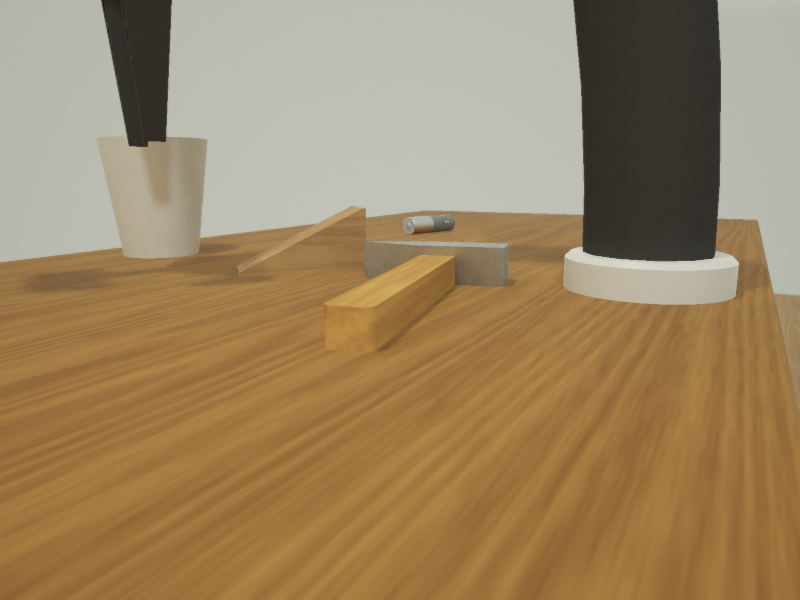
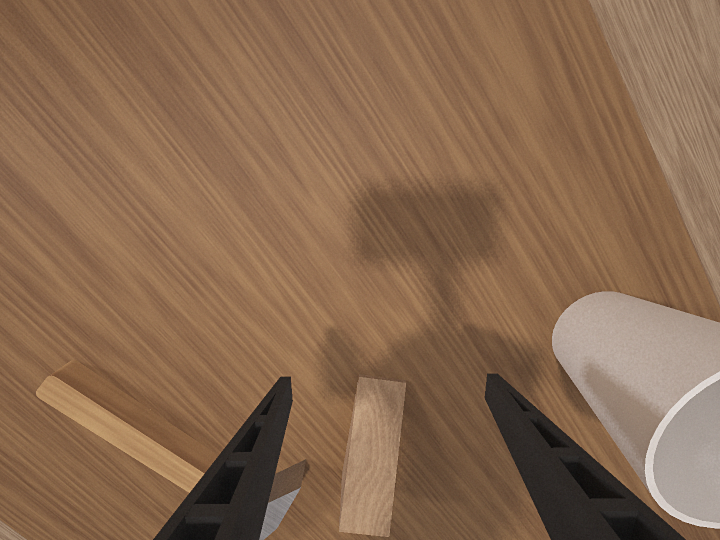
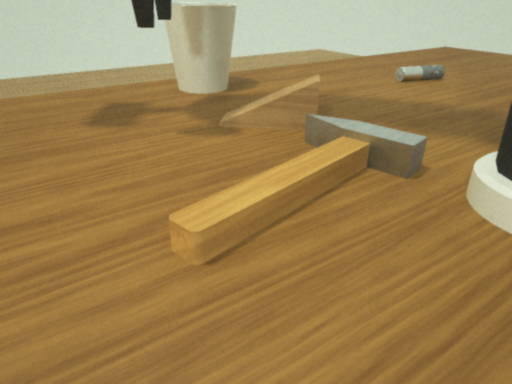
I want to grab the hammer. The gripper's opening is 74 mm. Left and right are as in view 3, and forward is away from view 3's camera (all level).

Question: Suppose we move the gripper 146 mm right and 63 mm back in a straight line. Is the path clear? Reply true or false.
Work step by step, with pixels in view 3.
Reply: Path of the gripper's tip: [156, 23] to [359, 34]
Height above the table: 81 mm to 81 mm
Nothing is in the way.
Answer: true
